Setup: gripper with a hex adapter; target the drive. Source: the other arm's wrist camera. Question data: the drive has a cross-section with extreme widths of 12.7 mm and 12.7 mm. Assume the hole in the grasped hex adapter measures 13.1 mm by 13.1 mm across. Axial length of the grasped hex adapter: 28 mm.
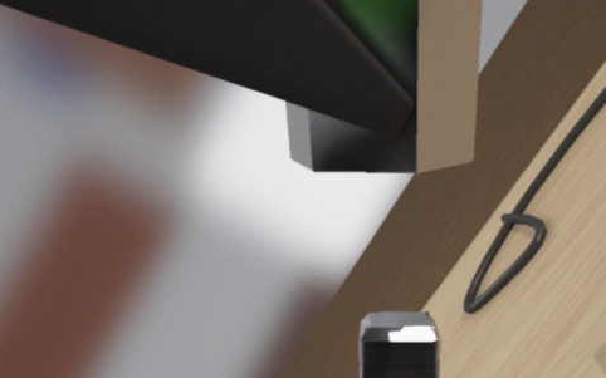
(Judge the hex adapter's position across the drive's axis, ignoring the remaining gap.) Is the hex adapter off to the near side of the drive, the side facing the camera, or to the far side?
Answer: far
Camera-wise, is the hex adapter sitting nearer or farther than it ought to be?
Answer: farther
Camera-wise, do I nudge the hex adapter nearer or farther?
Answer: nearer
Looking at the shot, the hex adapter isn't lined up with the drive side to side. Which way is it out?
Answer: Left
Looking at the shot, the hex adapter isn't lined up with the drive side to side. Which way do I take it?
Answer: Right
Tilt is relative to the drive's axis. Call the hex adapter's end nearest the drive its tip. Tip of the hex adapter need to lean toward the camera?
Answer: Yes
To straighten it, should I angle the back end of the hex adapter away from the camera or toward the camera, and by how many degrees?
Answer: Away from the camera, 7 degrees
